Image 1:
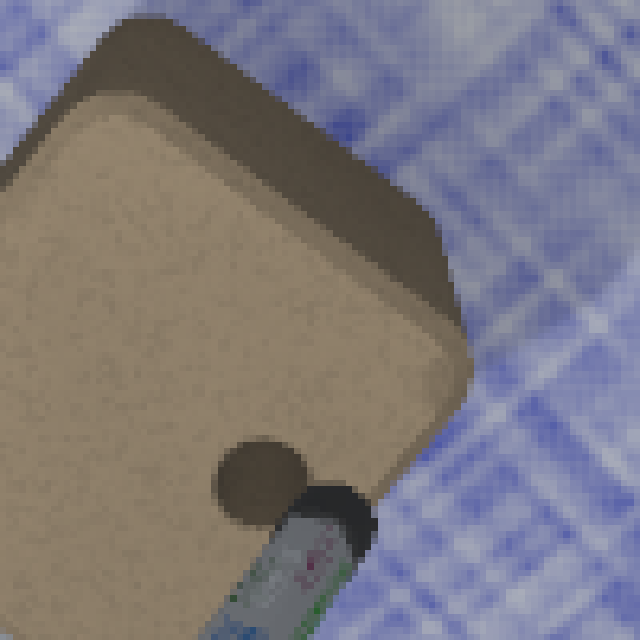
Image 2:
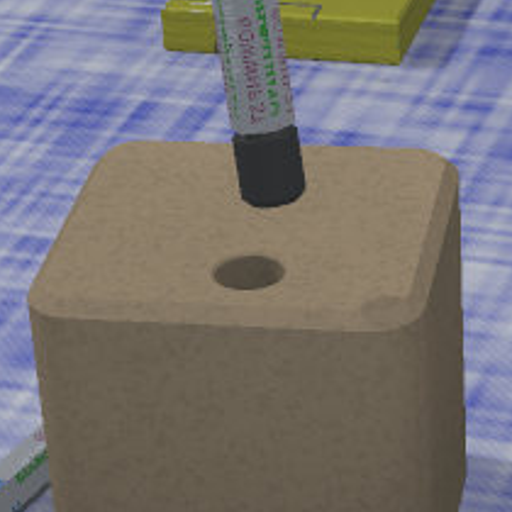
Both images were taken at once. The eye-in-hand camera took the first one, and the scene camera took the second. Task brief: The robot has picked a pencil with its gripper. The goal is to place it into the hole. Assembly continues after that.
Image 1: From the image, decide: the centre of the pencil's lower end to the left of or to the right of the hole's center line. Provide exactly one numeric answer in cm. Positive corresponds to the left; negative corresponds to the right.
-0.64

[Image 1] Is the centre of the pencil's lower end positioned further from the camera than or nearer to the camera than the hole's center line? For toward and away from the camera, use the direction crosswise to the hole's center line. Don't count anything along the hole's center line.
Nearer

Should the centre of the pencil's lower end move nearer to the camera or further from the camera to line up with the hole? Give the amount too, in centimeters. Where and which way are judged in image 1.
0.09 cm further

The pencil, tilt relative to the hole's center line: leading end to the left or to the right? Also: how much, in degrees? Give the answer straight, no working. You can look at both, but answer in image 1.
13 degrees right
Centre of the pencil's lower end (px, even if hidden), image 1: (334, 520)
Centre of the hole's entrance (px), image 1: (262, 484)
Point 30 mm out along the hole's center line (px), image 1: (256, 609)
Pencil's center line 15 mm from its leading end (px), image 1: (293, 580)
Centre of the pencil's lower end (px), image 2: (274, 200)
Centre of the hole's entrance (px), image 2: (249, 270)
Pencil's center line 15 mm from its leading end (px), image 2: (256, 79)
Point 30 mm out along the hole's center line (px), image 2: (233, 51)
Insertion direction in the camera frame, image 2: [0.09, 0.86, 0.51]
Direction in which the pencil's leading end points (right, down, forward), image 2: [0.16, 0.94, 0.30]
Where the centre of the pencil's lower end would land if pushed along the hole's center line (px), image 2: (280, 290)
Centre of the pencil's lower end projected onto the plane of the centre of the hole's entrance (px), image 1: (332, 473)
